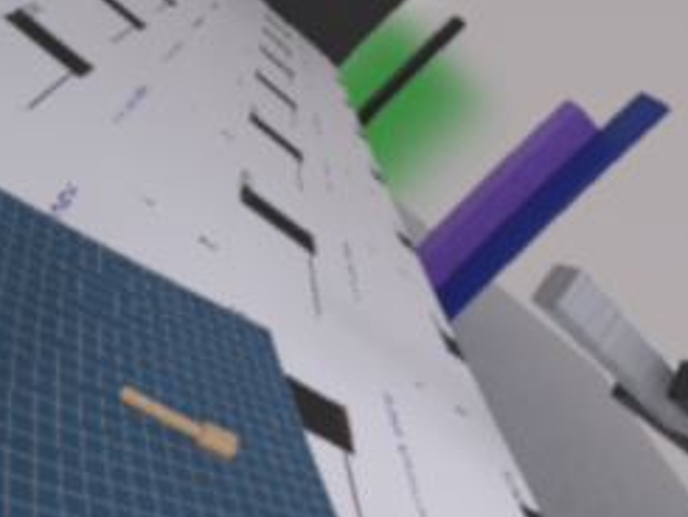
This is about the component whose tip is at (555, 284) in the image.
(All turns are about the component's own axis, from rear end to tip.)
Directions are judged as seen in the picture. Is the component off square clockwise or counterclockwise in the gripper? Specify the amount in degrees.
clockwise, 13 degrees
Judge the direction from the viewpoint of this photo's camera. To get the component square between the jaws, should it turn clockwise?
no
